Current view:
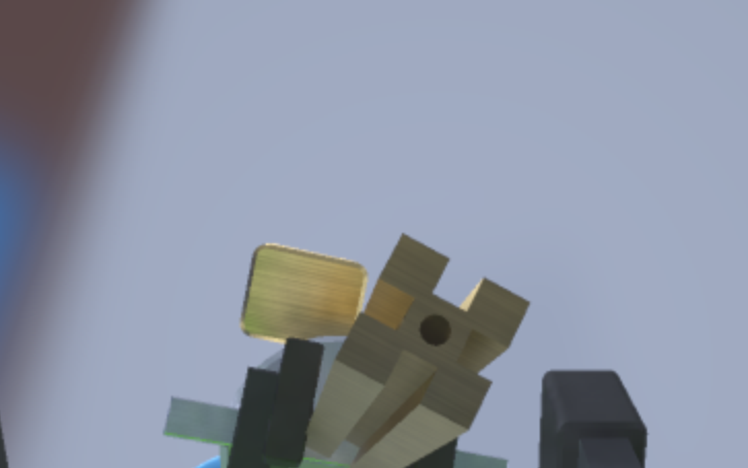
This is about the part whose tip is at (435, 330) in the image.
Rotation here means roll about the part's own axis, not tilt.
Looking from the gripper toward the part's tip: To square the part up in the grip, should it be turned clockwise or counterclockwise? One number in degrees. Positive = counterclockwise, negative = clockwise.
-17.0
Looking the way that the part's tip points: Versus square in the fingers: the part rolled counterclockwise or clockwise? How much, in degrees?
Counterclockwise, 17.0 degrees
